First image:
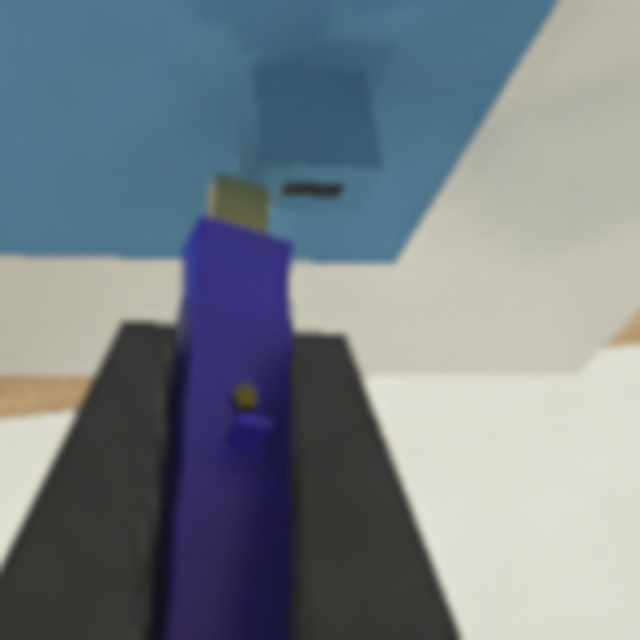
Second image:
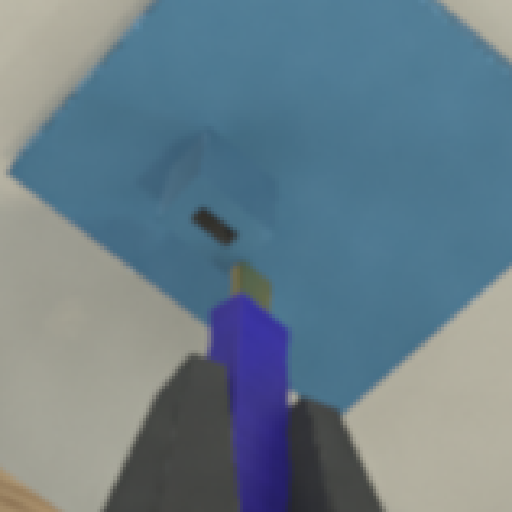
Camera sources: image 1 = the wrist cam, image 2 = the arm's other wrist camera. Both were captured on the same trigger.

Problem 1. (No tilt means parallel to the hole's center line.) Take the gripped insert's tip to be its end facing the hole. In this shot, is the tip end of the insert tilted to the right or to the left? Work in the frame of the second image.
It's tilted to the left.
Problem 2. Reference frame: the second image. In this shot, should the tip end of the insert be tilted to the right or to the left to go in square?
It should be tilted to the right.
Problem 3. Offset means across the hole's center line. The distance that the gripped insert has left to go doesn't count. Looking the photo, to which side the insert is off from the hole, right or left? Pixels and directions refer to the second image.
Right
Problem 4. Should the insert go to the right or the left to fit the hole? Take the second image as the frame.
It should go to the left.
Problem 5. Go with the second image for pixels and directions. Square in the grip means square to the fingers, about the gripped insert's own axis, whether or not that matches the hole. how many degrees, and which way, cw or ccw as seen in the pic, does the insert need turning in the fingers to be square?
19° ccw
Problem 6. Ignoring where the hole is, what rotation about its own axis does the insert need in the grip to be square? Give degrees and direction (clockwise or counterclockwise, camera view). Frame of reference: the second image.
19° counterclockwise
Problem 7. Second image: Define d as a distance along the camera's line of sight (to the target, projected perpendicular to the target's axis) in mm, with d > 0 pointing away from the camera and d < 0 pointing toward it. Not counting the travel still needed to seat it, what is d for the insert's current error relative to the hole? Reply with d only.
5
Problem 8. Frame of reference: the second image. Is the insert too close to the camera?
No.
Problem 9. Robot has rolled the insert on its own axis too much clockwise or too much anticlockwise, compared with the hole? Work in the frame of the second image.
clockwise
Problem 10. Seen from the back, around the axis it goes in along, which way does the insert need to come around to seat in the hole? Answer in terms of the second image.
Counterclockwise
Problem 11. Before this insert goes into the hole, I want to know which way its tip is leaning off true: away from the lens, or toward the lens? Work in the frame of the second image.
Toward the lens
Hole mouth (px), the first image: (312, 189)
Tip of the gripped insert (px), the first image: (240, 185)
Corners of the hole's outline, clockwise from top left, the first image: (284, 181), (346, 183), (338, 198), (277, 196)
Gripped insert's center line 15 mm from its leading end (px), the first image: (231, 370)
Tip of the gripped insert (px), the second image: (252, 274)
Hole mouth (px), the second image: (214, 226)
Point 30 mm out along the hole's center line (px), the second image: (166, 496)
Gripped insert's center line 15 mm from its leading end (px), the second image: (245, 414)
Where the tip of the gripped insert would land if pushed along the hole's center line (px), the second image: (252, 270)
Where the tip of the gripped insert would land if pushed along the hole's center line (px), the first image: (240, 178)
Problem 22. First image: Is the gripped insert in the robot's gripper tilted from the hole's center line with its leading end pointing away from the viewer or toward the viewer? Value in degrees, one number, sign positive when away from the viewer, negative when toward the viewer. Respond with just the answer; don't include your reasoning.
10
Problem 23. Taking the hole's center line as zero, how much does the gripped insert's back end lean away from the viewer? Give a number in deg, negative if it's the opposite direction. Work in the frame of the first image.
-10
